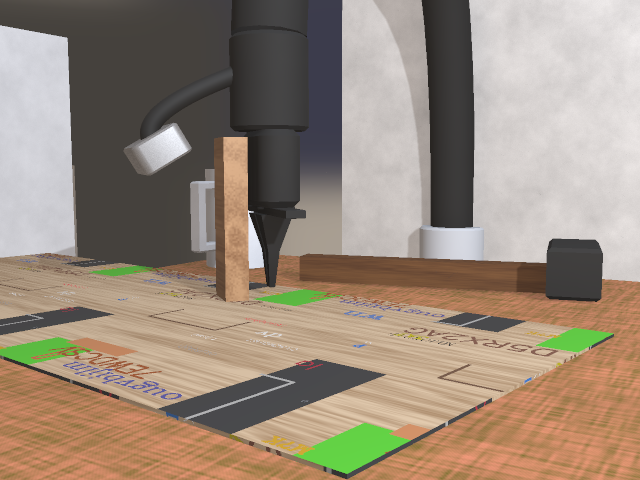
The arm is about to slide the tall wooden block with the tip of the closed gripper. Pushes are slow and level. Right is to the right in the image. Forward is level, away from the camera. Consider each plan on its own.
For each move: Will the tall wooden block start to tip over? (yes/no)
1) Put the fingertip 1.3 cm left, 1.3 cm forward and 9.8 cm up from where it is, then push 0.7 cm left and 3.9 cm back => yes
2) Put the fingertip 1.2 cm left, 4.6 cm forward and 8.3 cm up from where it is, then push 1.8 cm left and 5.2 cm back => yes
